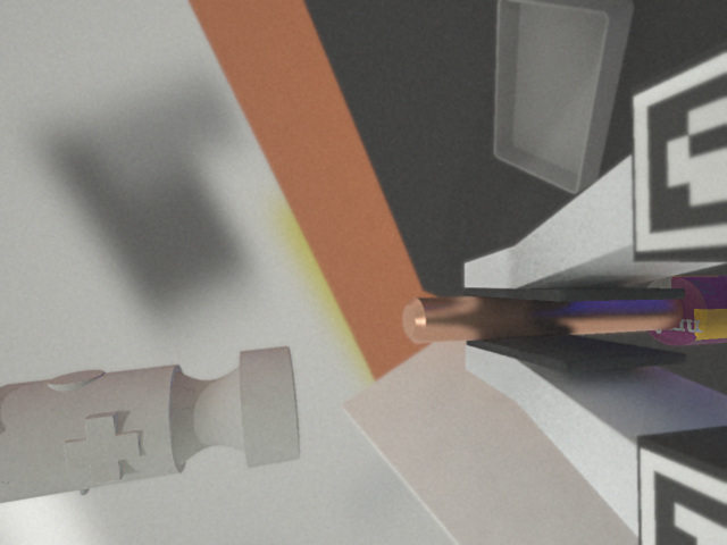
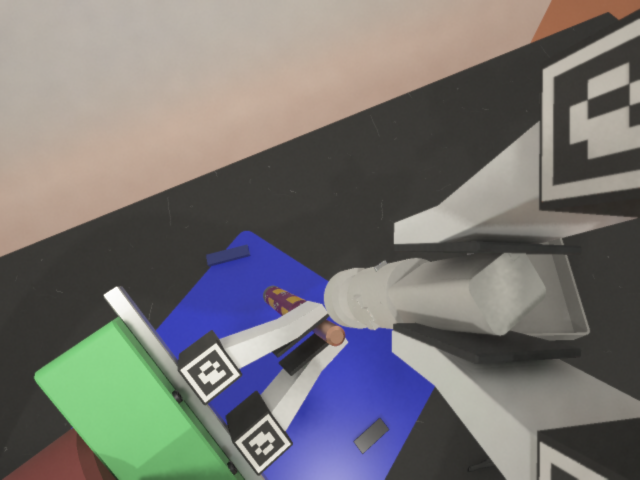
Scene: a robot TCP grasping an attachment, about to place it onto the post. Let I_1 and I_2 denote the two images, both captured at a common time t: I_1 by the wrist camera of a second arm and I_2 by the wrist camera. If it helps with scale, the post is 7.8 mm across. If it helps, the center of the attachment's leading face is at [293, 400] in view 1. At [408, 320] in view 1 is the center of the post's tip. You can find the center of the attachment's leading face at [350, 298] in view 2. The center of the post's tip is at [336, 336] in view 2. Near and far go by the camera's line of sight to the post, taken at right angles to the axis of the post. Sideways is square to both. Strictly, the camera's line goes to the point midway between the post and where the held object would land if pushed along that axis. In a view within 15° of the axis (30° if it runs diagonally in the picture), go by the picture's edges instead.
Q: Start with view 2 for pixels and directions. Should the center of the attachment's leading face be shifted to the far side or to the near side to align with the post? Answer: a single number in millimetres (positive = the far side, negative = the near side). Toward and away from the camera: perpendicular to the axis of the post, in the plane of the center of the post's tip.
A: 8.1

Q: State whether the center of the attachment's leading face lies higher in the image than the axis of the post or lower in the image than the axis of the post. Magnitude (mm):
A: 14.4 mm higher

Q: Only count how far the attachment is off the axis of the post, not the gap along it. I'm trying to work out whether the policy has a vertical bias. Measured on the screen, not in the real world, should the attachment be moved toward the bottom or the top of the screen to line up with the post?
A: Bottom

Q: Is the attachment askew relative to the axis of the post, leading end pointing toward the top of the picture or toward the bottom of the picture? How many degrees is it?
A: 7° down

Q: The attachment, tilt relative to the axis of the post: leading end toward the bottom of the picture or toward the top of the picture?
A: Down
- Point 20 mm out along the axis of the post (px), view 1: [290, 325]
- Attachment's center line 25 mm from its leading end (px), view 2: [383, 296]
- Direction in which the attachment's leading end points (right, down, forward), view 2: [-0.30, 0.16, 0.94]
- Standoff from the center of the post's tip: 18.0 mm
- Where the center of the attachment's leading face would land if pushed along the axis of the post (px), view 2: [334, 293]
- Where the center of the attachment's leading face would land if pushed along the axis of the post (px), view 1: [389, 391]

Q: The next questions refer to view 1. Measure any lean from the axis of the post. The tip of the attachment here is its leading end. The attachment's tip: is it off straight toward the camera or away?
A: Toward, by 7°.
